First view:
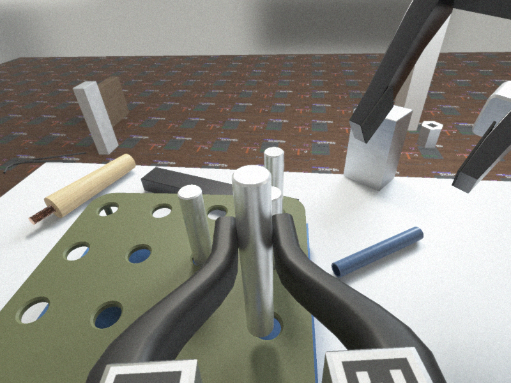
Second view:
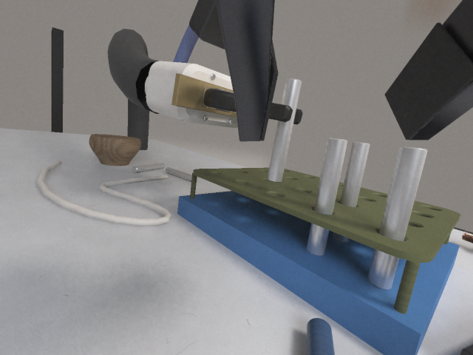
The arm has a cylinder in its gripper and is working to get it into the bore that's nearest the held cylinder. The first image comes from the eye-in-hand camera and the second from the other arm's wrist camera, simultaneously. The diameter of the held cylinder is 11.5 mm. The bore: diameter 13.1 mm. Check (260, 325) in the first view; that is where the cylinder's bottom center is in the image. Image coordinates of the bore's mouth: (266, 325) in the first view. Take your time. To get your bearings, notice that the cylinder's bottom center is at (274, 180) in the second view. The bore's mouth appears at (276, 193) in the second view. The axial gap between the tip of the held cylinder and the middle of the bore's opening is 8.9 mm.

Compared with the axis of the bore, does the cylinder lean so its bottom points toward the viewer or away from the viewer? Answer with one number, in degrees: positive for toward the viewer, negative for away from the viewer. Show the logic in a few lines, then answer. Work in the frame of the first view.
Bottom at (260, 325)
50 mm back along its center line: (255, 239)
If it were straight, that would be at (255, 244)
The difference has a component of 4.3 px away from the viewer
At about 2.21 px/mm, that's 4.3 / 2.21 = 1.9 mm
Its back end leans asin(1.9 / 50) = 2° that way, so its bottom points toward the viewer
Answer: 2
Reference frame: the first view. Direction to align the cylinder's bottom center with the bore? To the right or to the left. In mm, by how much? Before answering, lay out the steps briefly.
Bottom at (260, 325), bore at (266, 325)
Gap along the axis ≈ 8.9 mm
Pushed straight in, it lands at (261, 336)
Its miss has a component of 6.4 px to the left
Scale that way ≈ 2.22 px/mm
Offset = 6.4 / 2.22 = 2.9 mm
Answer: right, 2.9 mm
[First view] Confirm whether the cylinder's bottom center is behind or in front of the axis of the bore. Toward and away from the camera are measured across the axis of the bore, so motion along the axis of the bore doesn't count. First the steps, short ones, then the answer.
The first view: bottom at (260, 325), bore at (266, 325)
The second view: bottom at (274, 180), bore at (276, 193)
Let g be the gap along the axis, d the offset away from the first view's camera, and s the offset to the right in the first view
s ≈ -2.9 mm
In the first view it looks -0.1 mm out along the axis: 0.49 g + 0.87 d + 0.02 s = -0.1
In the second view it looks 9.8 mm out along the axis: 0.97 g - 0.11 d - 0.2 s = 9.8
Solving: g = 8.9 mm, d = -5.1 mm
Answer: in front
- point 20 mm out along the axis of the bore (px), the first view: (265, 299)
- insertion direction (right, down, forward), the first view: [0.04, 0.80, 0.60]
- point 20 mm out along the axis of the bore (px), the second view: (280, 168)
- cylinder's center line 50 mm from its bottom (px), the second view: (286, 116)
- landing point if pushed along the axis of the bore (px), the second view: (272, 191)
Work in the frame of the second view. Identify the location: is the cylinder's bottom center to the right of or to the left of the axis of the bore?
left
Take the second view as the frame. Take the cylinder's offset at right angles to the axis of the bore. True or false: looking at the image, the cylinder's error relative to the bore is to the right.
False
